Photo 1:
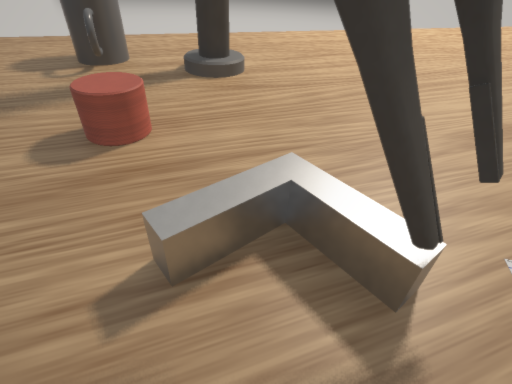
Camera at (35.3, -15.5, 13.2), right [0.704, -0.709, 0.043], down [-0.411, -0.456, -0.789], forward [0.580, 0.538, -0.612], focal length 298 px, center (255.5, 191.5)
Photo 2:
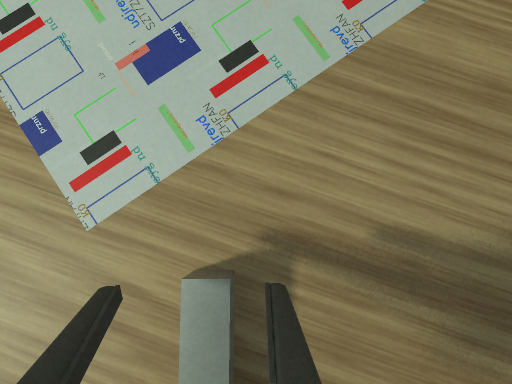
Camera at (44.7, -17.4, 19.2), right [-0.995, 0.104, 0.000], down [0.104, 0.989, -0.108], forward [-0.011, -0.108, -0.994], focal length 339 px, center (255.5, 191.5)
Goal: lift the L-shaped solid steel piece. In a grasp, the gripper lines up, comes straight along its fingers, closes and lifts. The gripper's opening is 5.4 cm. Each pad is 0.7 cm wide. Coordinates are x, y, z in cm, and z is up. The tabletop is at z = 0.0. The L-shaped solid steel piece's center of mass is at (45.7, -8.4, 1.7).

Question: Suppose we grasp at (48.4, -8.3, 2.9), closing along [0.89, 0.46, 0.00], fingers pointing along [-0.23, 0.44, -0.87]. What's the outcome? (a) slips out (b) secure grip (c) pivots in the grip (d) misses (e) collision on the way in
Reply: a
